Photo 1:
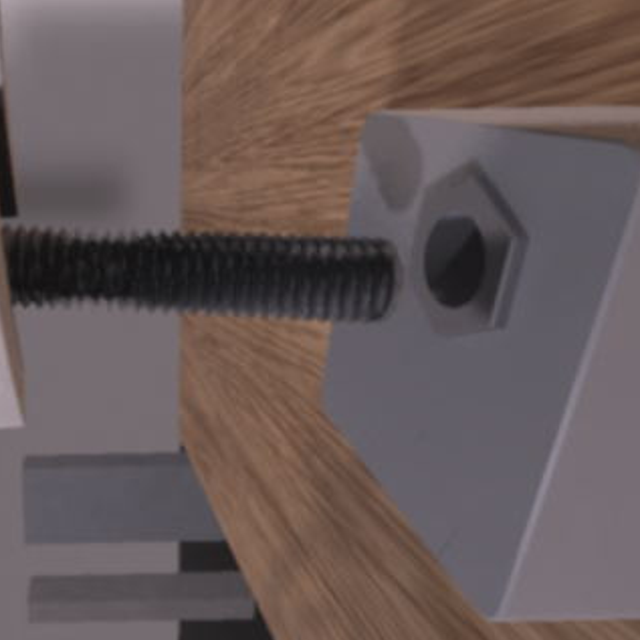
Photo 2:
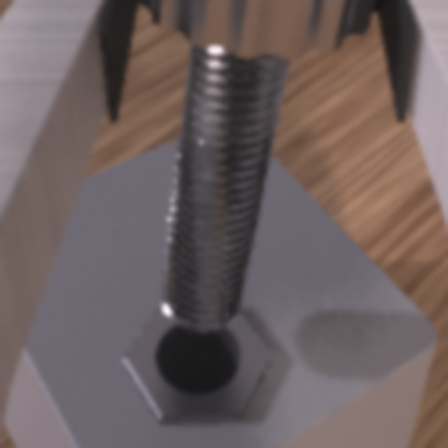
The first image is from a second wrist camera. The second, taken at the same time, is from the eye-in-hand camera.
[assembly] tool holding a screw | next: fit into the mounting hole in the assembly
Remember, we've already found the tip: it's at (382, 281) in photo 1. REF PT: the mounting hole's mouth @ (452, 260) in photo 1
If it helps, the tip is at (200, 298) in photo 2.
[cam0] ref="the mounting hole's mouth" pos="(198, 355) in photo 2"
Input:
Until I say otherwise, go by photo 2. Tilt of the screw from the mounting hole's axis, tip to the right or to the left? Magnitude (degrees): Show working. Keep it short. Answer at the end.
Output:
Tip at (200, 298)
50 mm back along its center line: (232, 103)
If it were straight, that would be at (208, 101)
The difference has a component of 23.4 px to the right
At about 6.18 px/mm, that's 23.4 / 6.18 = 3.8 mm
Its tail end leans asin(3.8 / 50) = 4° that way, so its tip points to the left
=> Left, 4 degrees

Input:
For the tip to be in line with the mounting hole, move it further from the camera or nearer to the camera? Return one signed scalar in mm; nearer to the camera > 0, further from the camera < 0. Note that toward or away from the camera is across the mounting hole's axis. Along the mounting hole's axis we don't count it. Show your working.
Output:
Photo 2: tip at (200, 298), mounting hole at (198, 355)
Photo 1: tip at (382, 281), mounting hole at (452, 260)
Let g be the gap along the axis, d the offset away from photo 2's camera, and s the offset to the right in photo 2
s ≈ 0.0 mm
In photo 2 it looks 10.0 mm out along the axis: 0.56 g + 0.83 d = 10.0
In photo 1 it looks 10.6 mm out along the axis: 0.84 g + 0.42 d + 0.34 s = 10.6
Solving: g = 10.0 mm, d = 5.3 mm
=> 5.3

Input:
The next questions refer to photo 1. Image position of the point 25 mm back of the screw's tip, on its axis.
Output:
(241, 275)

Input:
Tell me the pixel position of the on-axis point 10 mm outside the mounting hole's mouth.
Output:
(394, 261)

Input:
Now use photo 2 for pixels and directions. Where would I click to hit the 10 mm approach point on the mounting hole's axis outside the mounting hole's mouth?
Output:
(199, 322)

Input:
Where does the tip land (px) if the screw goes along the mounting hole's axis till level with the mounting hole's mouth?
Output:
(199, 330)

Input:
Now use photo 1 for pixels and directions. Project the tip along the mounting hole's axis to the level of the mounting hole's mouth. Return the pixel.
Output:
(436, 279)
